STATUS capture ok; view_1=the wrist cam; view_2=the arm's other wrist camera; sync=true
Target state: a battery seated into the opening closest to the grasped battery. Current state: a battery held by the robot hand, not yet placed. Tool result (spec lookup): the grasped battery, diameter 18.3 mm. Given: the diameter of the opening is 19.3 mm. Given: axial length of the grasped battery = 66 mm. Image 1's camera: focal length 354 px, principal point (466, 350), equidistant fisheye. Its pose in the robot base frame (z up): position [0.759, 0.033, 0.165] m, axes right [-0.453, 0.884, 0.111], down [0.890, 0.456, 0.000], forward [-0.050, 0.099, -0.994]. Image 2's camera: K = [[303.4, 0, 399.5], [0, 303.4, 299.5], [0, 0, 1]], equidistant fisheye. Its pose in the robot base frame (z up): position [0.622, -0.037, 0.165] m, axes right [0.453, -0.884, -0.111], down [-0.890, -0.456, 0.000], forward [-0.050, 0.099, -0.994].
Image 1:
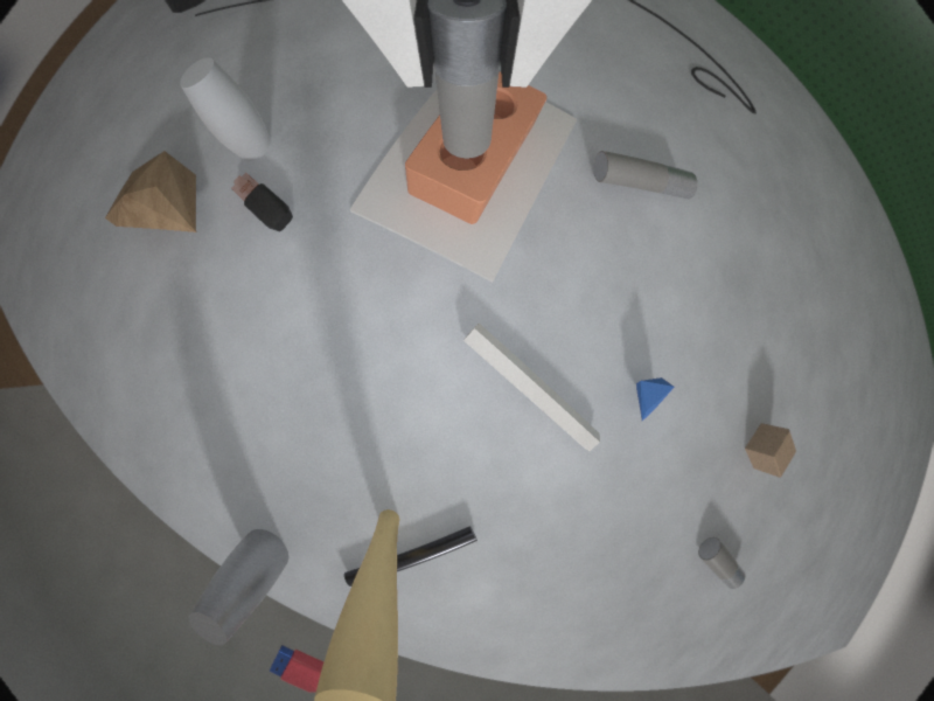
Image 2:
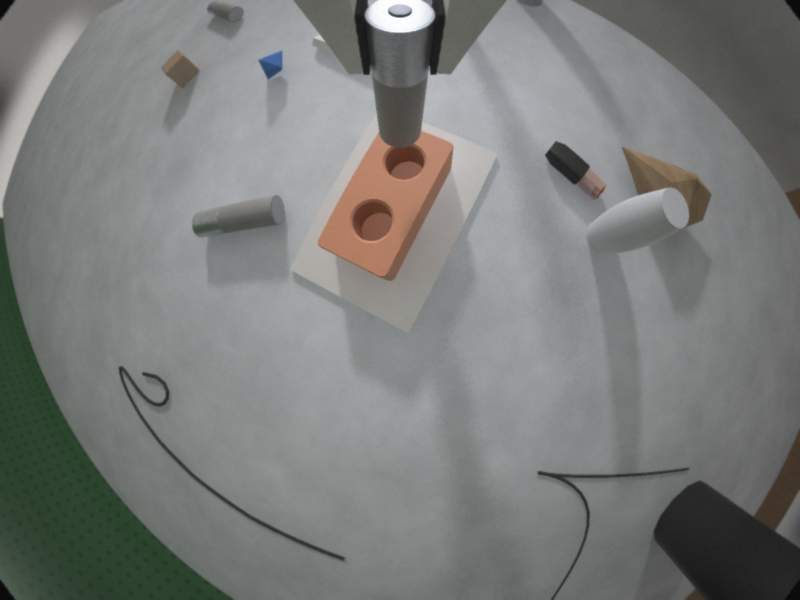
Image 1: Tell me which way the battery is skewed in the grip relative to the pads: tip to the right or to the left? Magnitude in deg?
0°
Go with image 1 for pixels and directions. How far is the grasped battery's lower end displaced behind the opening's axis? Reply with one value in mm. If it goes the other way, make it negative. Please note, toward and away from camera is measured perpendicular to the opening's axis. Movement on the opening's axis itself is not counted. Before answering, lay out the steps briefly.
Image 1: tip at (467, 139), opening at (462, 149)
Image 2: tip at (399, 130), opening at (404, 161)
Let g be the gap along the axis, d the offset away from image 1's camera, and s the offset to the right in image 1
s ≈ 1.1 mm
In image 1 it looks 4.6 mm out along the axis: 0.54 g + 0.84 d - 0.01 s = 4.6
In image 2 it looks 14.0 mm out along the axis: 0.45 g - 0.84 d + 0.3 s = 14.0
Solving: g = 18.5 mm, d = -6.4 mm
Answer: -6.4
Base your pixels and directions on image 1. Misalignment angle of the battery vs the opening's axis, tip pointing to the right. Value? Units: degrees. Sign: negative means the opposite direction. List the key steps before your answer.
Tip at (467, 139)
50 mm back along its center line: (467, 43)
If it were straight, that would be at (488, 44)
The difference has a component of 21.0 px to the left
At about 3.82 px/mm, that's 21.0 / 3.82 = 5.5 mm
Its top leans asin(5.5 / 50) = 6° that way, so its tip points to the right
Answer: 6
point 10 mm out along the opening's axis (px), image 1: (464, 137)
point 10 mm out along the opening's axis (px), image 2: (402, 151)
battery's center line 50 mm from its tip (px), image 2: (399, 49)
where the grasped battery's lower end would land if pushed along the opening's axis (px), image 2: (404, 149)
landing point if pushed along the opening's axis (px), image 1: (462, 162)
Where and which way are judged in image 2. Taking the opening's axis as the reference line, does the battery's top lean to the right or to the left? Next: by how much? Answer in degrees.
right, 6°
